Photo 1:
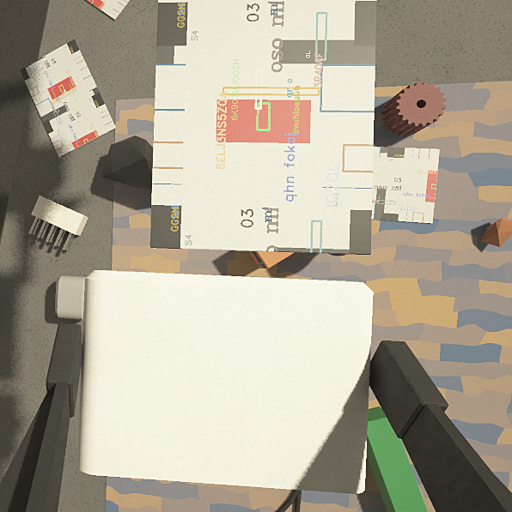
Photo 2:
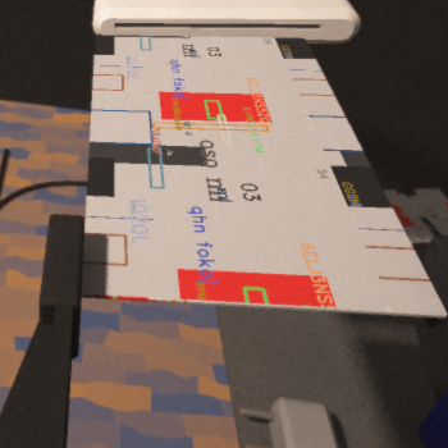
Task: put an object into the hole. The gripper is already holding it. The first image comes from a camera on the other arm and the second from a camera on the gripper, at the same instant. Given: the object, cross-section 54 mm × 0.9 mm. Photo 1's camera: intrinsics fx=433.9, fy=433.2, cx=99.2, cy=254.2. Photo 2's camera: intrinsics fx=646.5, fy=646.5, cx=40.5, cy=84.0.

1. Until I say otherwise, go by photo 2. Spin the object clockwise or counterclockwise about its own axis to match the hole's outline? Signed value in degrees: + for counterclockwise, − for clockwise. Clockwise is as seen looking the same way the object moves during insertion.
0.8
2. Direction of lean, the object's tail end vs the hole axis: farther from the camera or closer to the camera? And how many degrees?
1.1 degrees farther
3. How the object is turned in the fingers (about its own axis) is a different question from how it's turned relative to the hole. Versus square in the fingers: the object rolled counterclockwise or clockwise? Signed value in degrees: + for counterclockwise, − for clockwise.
1.1
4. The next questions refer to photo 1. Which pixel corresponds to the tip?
[257, 251]
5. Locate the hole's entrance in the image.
[235, 276]
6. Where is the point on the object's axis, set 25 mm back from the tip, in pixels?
[260, 152]
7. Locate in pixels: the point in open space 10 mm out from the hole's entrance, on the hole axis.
[236, 237]
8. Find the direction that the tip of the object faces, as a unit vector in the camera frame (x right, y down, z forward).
[-0.03, 1.00, -0.02]
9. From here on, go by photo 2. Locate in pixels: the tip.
[198, 37]
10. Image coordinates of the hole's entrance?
[216, 26]
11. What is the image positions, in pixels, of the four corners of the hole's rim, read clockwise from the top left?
[116, 23], [319, 24], [318, 29], [116, 28]
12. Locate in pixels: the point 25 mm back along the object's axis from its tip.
[209, 89]
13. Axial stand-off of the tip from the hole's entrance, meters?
0.0066 m
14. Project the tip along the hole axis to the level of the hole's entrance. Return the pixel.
[195, 26]
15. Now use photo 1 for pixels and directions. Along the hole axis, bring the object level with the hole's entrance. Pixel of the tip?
[256, 277]
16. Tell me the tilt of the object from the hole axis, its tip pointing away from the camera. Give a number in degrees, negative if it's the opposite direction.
-0.9
